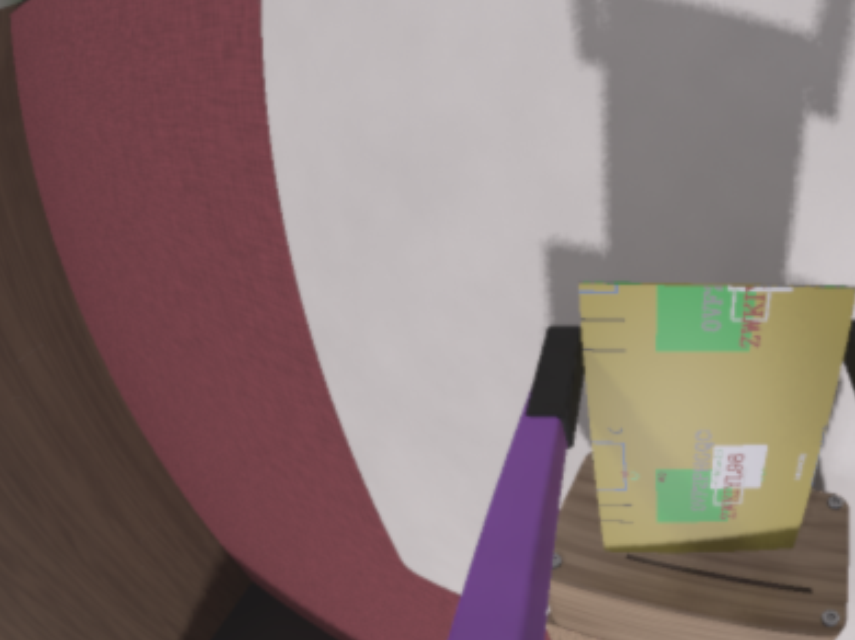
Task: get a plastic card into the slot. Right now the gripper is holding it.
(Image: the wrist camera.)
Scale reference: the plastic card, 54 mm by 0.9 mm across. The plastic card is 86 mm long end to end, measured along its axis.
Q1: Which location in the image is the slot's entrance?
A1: (719, 576)

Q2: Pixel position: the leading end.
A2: (700, 551)

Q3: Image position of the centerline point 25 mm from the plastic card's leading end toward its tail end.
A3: (704, 497)

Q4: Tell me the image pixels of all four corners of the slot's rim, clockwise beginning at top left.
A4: (629, 553), (811, 588), (810, 593), (627, 558)

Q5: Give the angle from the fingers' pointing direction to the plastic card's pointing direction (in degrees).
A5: 96.9

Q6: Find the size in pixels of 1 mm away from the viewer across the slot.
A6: 2.9

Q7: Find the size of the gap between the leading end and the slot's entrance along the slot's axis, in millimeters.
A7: 6.0

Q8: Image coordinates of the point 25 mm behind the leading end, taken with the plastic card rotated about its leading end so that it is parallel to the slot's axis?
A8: (708, 502)

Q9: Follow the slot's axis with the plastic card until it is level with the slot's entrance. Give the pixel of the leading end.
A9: (698, 561)

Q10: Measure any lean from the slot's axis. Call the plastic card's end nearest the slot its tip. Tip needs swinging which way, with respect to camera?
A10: Away from the camera.

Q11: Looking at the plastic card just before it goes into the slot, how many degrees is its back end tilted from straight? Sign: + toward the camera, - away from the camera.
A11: -3.0°

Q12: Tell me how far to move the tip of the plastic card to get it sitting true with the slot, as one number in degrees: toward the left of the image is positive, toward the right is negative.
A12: 2.6°

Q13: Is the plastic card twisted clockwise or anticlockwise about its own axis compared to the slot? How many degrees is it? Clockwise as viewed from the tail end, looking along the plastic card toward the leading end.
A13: 13.9° anticlockwise

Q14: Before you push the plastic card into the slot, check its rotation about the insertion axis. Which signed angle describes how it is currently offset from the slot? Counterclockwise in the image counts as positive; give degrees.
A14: +13.9°

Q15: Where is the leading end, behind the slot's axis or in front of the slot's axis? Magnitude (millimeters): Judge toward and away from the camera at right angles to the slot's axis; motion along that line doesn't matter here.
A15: 3.7 mm behind

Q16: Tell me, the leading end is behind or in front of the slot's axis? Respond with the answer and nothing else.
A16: behind

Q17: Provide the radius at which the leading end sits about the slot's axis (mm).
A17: 7.7
